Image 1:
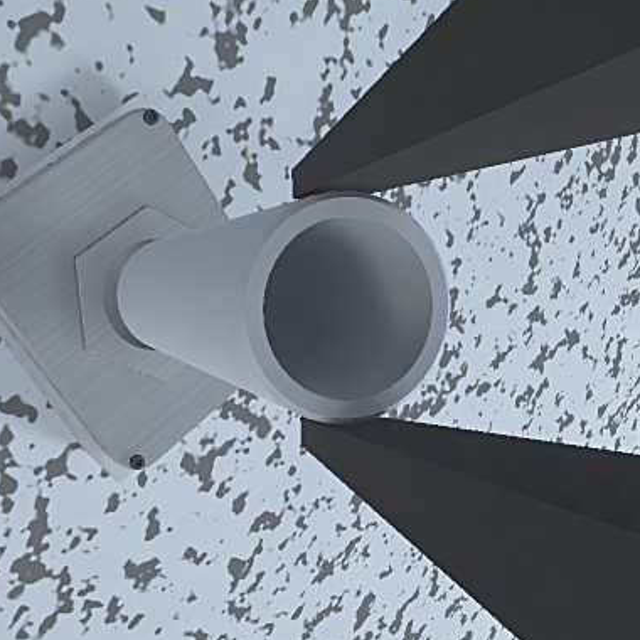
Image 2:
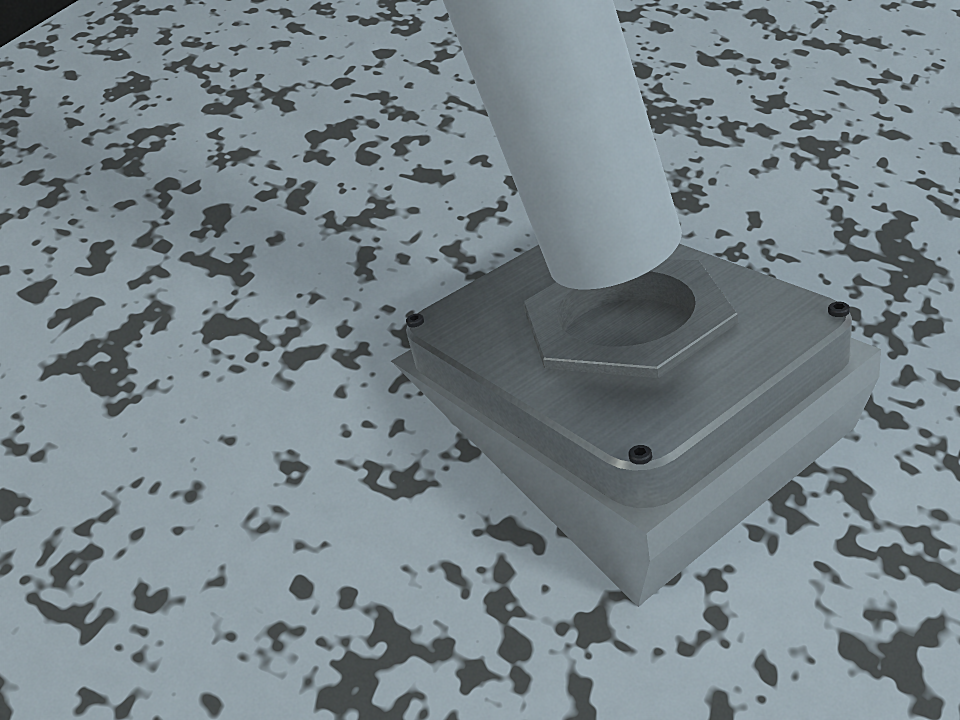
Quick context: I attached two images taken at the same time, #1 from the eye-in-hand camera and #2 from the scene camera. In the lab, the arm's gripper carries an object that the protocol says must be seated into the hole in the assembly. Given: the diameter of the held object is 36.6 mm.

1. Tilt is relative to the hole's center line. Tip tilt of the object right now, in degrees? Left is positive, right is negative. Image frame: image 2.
-11°

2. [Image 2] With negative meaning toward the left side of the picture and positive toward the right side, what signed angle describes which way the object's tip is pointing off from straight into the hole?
+11°

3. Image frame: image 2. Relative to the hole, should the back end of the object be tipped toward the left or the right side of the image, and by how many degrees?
Toward the right side, 11 degrees

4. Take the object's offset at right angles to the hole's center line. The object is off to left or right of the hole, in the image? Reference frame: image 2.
Left

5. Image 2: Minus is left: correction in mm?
1.1 mm

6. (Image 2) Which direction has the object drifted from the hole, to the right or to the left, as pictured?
It has drifted to the left.
